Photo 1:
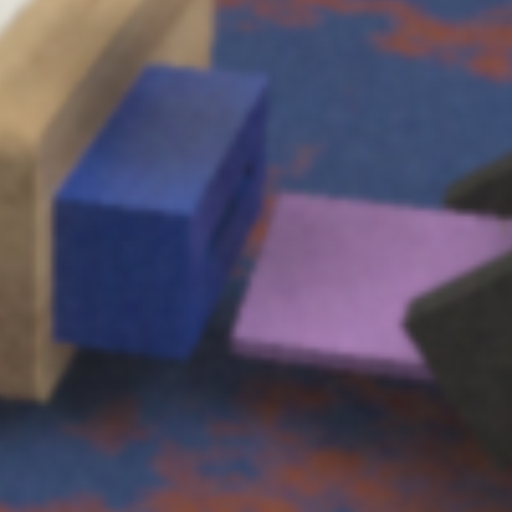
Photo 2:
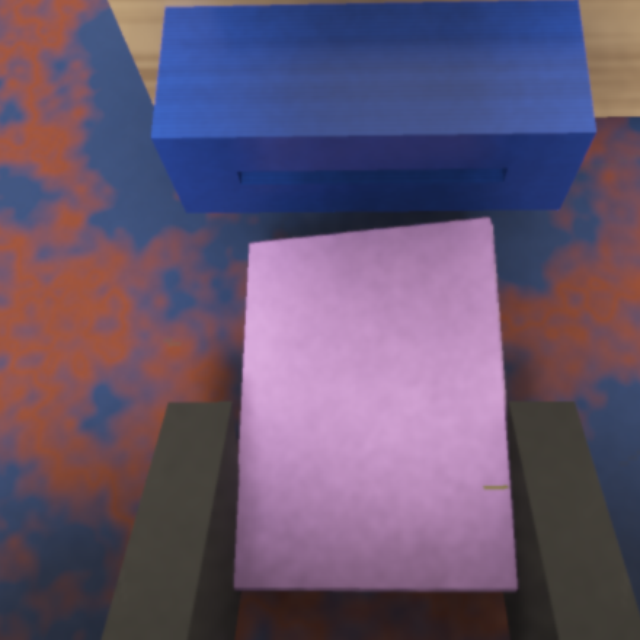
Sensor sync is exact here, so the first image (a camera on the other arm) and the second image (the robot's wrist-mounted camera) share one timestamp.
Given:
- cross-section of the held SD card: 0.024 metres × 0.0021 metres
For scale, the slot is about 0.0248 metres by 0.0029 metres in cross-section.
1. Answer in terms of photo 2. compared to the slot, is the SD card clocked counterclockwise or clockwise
counterclockwise
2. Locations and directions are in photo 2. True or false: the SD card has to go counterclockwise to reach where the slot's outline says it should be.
False.
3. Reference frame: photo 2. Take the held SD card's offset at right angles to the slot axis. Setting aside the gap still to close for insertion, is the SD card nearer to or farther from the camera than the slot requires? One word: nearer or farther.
farther
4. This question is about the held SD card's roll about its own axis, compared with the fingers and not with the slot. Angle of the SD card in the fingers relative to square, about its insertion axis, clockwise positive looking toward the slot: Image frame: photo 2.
-14°
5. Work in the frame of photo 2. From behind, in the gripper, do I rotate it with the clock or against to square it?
with
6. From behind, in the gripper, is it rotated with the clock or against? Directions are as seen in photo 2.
against
